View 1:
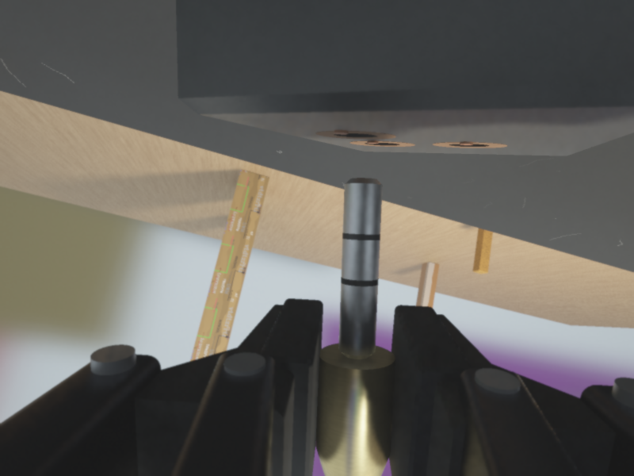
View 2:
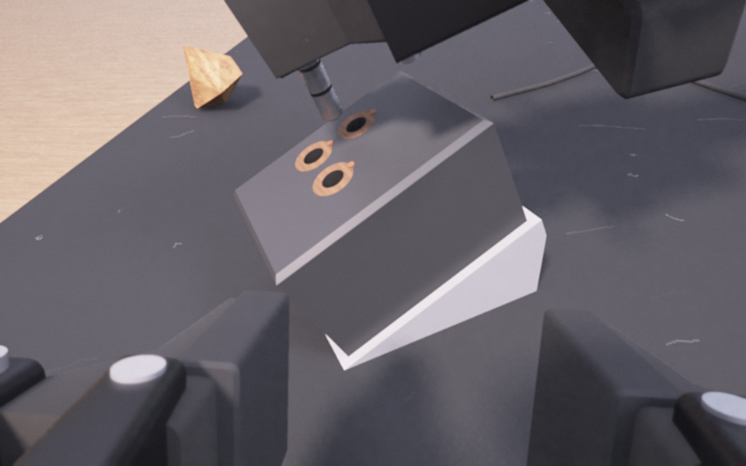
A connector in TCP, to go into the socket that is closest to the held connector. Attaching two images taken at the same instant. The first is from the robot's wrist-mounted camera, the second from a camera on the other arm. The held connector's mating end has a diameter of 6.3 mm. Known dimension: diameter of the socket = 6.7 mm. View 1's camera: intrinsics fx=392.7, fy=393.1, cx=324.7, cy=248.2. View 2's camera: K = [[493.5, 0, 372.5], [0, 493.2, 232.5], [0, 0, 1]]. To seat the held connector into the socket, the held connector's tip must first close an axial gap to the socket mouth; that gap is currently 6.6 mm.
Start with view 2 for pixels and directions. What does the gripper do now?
Swing the connector's back end 6 deg left and 2 deg to the far side, pivoting on its tip. Move the connector 4.3 mm right and 1.0 mm to the far side. Then guide it straight in.
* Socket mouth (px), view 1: (355, 135)
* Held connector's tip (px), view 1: (363, 179)
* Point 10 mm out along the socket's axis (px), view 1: (351, 200)
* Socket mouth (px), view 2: (356, 124)
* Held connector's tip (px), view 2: (333, 116)
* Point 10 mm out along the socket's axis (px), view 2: (340, 97)
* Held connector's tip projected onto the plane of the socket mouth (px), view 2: (344, 134)
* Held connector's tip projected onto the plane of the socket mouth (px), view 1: (366, 138)
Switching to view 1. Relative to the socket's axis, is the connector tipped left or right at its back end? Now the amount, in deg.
1 deg right
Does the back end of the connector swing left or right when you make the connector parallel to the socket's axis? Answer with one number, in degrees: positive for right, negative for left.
-1
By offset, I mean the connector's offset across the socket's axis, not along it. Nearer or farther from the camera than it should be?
farther
